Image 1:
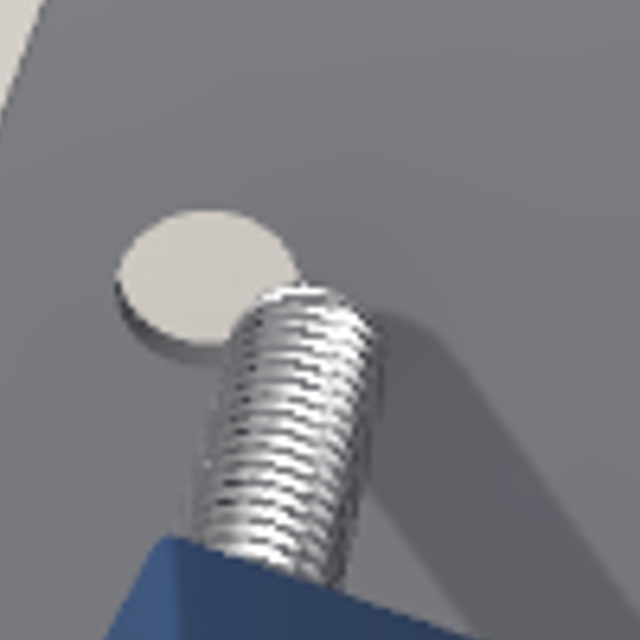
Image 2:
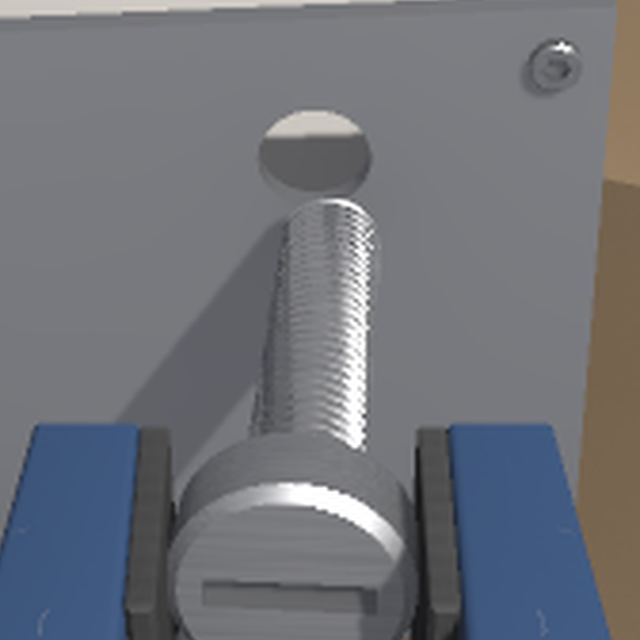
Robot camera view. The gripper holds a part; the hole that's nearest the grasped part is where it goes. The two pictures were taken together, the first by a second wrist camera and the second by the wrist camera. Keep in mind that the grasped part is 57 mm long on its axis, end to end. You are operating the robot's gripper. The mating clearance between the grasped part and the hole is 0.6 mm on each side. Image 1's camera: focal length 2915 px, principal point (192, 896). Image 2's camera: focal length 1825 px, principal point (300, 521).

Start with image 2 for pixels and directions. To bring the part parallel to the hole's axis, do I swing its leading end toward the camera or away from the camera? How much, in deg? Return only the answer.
Toward, 9.1 degrees

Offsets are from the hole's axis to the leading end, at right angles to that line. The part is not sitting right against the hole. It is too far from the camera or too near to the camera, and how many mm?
Too far from the camera, by 6.1 mm.

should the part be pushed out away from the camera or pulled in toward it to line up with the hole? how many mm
pulled in toward the camera, 6.1 mm

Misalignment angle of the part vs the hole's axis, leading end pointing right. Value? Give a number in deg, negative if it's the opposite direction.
3.7

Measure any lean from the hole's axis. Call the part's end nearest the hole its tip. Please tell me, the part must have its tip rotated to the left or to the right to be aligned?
To the left.
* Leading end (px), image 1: (311, 349)
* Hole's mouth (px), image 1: (207, 290)
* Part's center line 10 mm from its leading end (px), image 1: (286, 446)
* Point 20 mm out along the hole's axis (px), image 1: (208, 487)
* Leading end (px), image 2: (331, 240)
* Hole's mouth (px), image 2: (314, 160)
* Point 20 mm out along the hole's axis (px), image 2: (315, 284)
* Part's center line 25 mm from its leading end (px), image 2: (316, 370)
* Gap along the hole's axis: 5.0 mm
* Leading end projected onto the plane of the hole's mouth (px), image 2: (330, 211)
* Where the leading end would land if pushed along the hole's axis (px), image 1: (309, 303)

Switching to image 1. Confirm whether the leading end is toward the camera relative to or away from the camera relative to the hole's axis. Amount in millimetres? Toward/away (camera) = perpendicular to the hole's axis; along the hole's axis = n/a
Away, 1.1 mm

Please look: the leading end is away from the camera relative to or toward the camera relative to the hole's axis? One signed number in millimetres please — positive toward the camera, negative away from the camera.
-1.1
